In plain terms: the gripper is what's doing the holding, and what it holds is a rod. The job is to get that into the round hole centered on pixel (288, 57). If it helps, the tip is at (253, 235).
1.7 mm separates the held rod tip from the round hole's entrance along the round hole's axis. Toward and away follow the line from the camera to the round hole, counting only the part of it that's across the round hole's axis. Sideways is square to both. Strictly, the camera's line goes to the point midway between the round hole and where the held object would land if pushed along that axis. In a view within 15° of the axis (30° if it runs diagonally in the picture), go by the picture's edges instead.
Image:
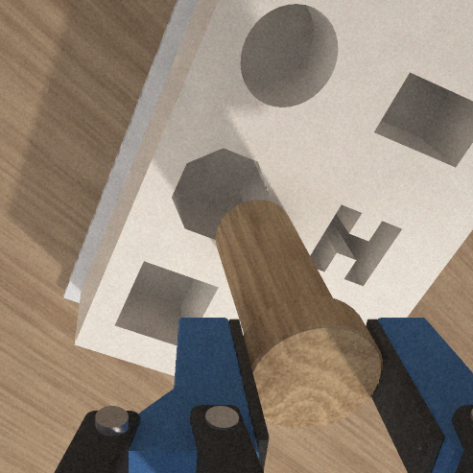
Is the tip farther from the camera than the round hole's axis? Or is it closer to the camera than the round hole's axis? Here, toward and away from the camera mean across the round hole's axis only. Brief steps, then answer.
Tip at (253, 235), round hole at (288, 57)
Gap along the axis ≈ 1.7 mm
Pushed straight in, it lands at (252, 232)
Its miss has a component of 130.7 px farther from the camera
Scale that way ≈ 4.32 px/mm
Offset = 130.7 / 4.32 = 30.3 mm
Answer: Farther
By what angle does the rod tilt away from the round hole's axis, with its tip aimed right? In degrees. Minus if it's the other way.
-1
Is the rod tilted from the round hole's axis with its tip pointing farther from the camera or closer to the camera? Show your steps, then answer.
If it were straight, the rod would be seen about 27° from end-on
It's seen about 30° from end-on
Its back end leans 30 - 27 = 3° farther from the camera, so its tip points closer to the camera
Answer: Closer
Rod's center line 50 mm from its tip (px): (310, 371)
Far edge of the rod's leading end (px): (270, 263)
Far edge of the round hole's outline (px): (309, 99)
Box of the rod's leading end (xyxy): [215, 199, 291, 268]
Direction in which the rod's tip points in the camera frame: [-0.04, -0.59, 0.81]
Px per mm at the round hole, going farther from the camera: 5.0
